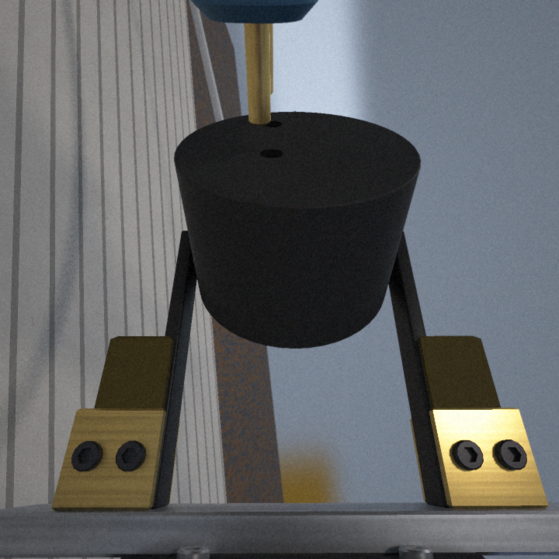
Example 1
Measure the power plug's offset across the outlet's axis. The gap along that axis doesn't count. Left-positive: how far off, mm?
2 mm

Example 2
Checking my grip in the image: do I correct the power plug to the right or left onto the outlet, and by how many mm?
Right, 2 mm

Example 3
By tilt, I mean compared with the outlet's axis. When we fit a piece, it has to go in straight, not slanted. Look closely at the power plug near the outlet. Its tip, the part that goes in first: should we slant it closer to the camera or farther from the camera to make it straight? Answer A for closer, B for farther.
A

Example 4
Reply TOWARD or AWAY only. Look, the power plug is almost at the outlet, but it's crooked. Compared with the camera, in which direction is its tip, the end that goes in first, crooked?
AWAY
